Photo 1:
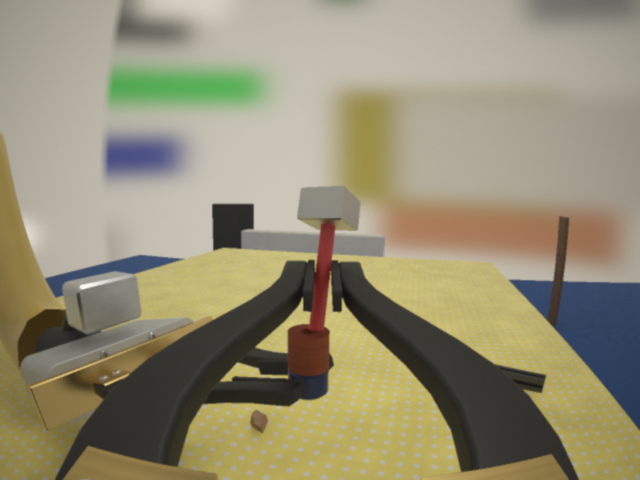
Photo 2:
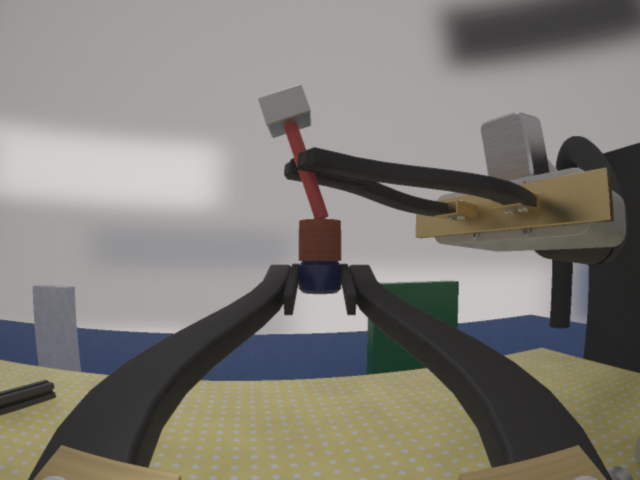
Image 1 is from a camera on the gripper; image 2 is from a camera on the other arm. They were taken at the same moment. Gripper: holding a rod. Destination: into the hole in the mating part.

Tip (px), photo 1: (316, 330)
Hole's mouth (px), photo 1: (308, 331)
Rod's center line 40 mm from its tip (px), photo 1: (329, 212)
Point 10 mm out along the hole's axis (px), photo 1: (308, 303)
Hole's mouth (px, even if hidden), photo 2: (320, 221)
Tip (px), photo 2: (322, 218)
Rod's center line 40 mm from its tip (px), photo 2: (286, 114)
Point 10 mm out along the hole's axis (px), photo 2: (320, 191)
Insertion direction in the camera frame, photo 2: [0.00, 1.00, -0.06]
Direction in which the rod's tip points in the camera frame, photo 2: [0.32, 0.95, -0.01]
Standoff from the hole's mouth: 1.1 mm
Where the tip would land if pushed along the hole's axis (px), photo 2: (322, 222)
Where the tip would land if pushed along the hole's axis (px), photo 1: (316, 333)
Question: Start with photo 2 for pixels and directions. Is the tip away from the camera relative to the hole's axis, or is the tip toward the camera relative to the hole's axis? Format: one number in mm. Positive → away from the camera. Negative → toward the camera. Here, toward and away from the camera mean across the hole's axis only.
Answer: 3.2
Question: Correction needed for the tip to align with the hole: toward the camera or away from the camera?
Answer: Toward
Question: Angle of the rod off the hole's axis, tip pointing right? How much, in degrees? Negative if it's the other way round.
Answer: 19
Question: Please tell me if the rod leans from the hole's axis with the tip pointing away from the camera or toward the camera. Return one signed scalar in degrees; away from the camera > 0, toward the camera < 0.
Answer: 3
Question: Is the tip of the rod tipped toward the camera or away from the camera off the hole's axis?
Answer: Away
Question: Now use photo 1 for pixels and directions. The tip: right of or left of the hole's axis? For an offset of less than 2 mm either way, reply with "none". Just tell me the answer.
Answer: Right
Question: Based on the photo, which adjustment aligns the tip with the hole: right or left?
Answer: Left
